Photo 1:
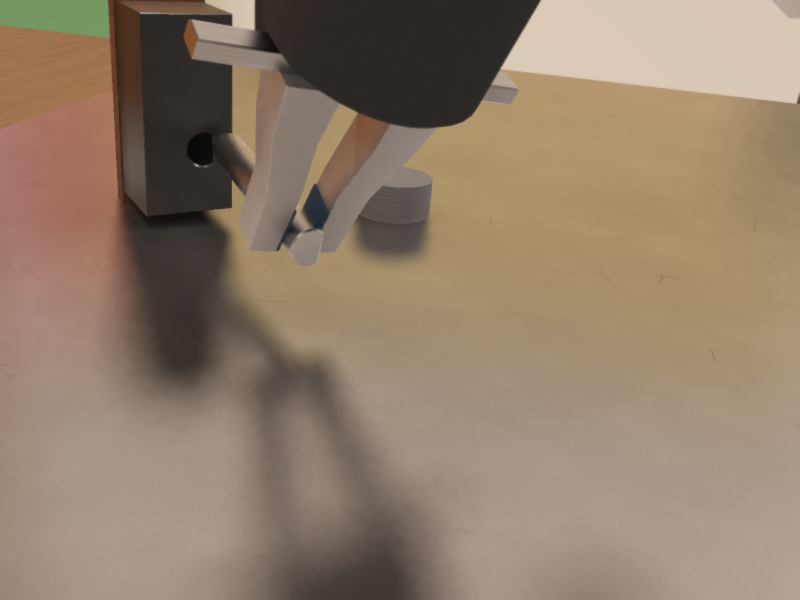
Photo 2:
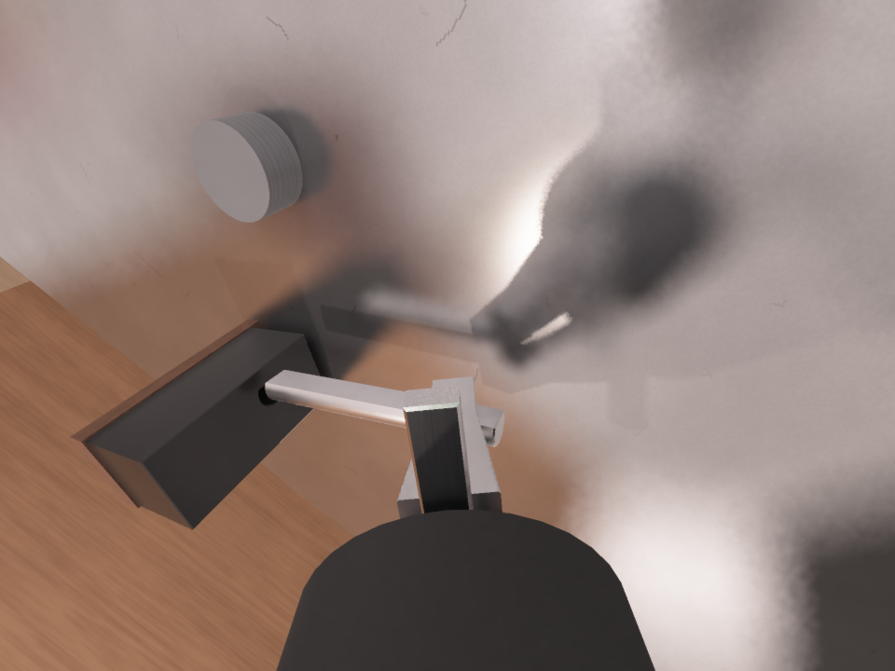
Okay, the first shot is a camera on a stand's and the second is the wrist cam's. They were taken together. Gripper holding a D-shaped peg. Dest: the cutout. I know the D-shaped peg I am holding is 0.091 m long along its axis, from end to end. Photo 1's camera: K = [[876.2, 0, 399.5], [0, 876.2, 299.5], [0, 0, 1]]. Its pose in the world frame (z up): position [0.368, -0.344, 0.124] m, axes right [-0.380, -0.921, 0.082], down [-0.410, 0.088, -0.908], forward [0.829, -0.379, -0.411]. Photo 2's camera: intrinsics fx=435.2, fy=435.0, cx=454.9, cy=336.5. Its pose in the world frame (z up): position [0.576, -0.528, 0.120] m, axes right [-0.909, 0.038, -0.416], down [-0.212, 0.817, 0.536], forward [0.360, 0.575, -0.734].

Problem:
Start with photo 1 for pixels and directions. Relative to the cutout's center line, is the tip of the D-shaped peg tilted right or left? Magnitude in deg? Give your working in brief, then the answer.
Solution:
Tip at [227, 148]
50 mm back along its center line: [268, 197]
If it were straight, that would be at [279, 186]
The difference has a component of 11.5 px left
At about 2.75 px/mm, that's 11.5 / 2.75 = 4.2 mm
Its rear end leans asin(4.2 / 50) = 5° that way, so its tip points right
=> Right, 5°

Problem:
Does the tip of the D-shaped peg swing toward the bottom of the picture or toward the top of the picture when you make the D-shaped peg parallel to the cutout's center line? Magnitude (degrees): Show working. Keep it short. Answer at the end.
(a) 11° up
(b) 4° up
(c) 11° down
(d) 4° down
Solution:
Tip at [227, 148]
50 mm back along its center line: [268, 197]
If it were straight, that would be at [279, 186]
The difference has a component of 9.1 px toward the bottom of the picture
At about 2.77 px/mm, that's 9.1 / 2.77 = 3.3 mm
Its rear end leans asin(3.3 / 50) = 4° that way, so its tip points toward the top of the picture
=> d

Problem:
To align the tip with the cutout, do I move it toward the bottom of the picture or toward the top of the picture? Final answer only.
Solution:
Down

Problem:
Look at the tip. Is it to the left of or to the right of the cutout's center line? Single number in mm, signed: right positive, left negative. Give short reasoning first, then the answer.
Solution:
Tip at [227, 148], cutout at [204, 150]
Gap along the axis ≈ 8.0 mm
Pushed straight in, it lands at [220, 143]
Its miss has a component of 17.1 px right
Scale that way ≈ 2.47 px/mm
Offset = 17.1 / 2.47 = 6.9 mm
=> +6.9

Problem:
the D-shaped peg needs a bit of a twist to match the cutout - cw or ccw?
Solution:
ccw

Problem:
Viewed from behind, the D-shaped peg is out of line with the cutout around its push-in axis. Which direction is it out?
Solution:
Clockwise

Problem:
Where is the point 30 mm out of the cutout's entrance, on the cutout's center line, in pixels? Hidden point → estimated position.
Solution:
[231, 171]

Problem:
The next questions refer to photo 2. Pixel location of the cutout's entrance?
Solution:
[272, 390]

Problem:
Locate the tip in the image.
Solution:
[276, 383]

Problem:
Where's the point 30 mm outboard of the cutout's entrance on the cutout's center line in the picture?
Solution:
[328, 401]

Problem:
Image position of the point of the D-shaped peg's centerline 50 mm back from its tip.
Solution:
[387, 405]

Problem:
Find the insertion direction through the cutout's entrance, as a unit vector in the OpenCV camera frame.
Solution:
[-0.89, -0.09, 0.44]

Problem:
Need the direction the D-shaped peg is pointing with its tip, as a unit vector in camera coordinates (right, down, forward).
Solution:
[-0.93, -0.12, 0.34]

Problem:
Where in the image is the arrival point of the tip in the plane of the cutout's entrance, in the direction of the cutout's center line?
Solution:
[262, 380]

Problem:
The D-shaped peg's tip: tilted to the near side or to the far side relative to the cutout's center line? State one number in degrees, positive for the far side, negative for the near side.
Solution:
-6

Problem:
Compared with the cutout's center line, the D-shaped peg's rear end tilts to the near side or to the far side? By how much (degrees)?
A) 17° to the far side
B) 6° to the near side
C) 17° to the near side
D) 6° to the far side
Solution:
D

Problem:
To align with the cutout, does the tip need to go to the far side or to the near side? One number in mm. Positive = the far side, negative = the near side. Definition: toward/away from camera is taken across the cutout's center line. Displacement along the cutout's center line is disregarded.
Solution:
+6.6

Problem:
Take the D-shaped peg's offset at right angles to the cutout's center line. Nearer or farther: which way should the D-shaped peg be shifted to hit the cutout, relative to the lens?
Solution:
Farther
